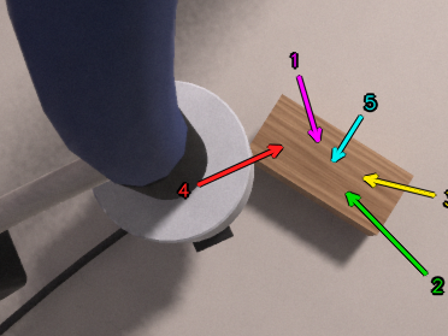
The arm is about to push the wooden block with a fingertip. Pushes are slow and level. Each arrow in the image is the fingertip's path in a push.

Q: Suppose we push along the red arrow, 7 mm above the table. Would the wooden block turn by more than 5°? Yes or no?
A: Yes

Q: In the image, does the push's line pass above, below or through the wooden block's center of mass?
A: Above it

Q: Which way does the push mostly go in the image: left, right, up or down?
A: right
